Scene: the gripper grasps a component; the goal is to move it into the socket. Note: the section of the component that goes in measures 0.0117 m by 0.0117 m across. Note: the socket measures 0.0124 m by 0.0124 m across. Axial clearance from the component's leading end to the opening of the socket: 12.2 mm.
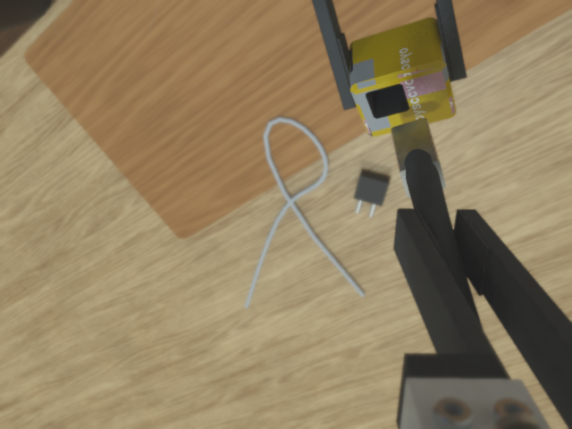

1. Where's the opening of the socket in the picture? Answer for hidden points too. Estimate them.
(387, 101)
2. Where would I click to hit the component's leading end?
(411, 135)
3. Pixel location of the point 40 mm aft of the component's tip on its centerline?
(435, 226)
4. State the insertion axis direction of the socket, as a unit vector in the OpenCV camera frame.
[0.06, -0.80, 0.60]
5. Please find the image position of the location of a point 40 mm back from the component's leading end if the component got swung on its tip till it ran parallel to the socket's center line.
(424, 237)
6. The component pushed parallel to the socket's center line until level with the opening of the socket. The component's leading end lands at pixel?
(408, 109)
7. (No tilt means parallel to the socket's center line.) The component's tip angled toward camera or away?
away
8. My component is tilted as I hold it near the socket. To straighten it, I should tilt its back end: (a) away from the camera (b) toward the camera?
a
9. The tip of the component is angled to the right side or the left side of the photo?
It is angled to the left side.
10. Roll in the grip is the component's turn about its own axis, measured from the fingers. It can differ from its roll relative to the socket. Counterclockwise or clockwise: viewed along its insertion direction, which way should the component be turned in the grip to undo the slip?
It should be turned clockwise in the grip.
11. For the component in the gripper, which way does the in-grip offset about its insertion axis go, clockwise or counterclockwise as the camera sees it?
counterclockwise
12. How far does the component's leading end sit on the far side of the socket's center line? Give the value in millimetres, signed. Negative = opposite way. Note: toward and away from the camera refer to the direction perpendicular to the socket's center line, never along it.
4.8
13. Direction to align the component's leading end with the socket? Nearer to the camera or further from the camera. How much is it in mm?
nearer, 4.8 mm
